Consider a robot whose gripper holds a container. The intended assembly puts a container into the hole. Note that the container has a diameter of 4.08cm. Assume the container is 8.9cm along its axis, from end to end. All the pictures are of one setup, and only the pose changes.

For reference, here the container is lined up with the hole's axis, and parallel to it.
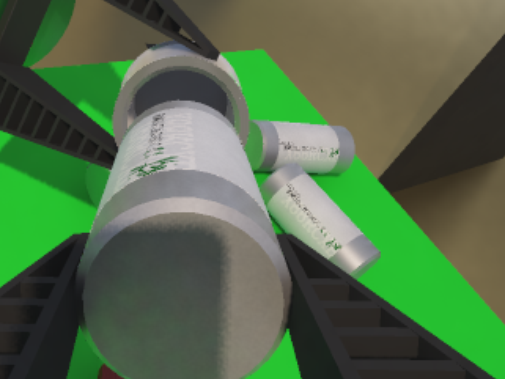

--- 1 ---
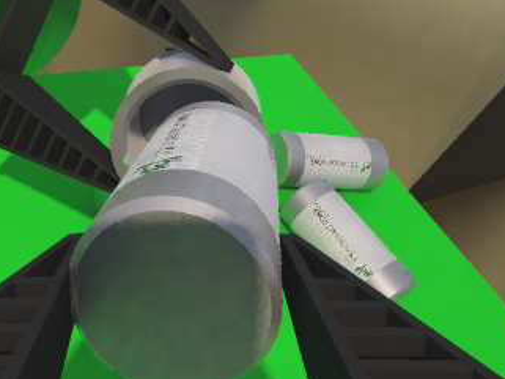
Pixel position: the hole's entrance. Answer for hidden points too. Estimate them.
(187, 145)
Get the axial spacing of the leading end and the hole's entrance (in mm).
17 mm

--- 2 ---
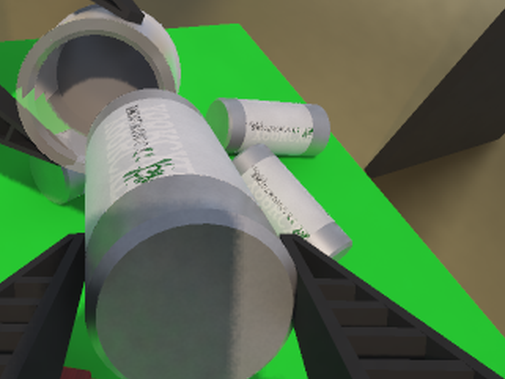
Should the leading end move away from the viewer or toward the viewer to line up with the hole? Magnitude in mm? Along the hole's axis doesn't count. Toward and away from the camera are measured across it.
Toward, 6 mm
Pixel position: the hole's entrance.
(95, 99)
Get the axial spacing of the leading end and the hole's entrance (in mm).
14 mm

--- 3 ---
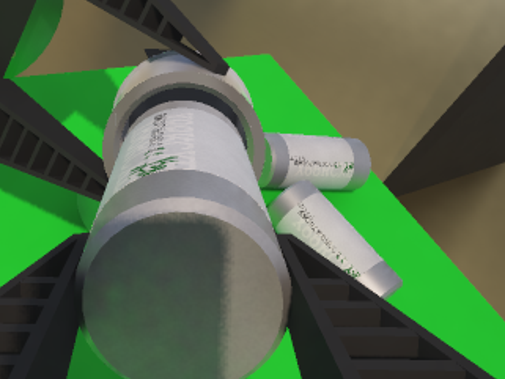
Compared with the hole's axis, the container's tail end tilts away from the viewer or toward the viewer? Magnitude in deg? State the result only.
0°
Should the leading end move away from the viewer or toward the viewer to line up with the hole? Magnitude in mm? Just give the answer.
0 mm
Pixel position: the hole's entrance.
(183, 151)
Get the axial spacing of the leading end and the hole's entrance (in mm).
8 mm

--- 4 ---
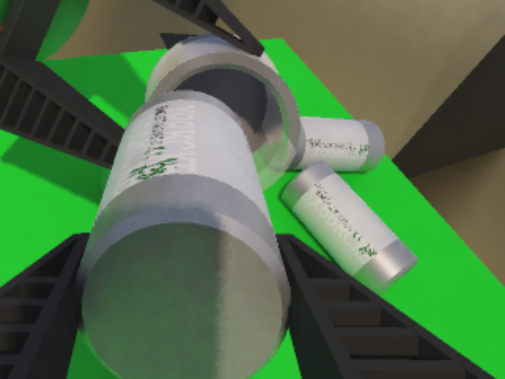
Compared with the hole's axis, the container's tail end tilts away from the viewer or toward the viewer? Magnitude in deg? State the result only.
Away, 2°
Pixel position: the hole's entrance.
(221, 130)
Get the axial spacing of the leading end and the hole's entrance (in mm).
19 mm

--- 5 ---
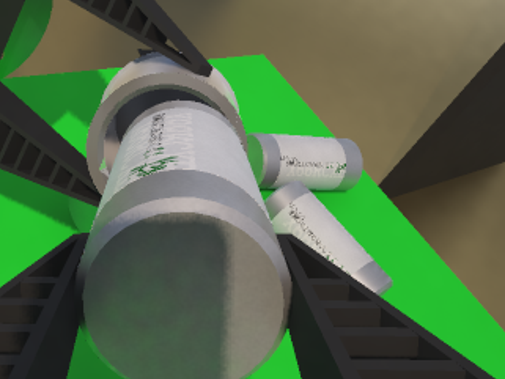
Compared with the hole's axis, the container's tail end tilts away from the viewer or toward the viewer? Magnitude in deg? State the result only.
0°
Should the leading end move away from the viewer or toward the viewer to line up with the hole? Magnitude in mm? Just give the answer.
0 mm
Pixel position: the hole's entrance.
(166, 152)
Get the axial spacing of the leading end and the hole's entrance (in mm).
9 mm
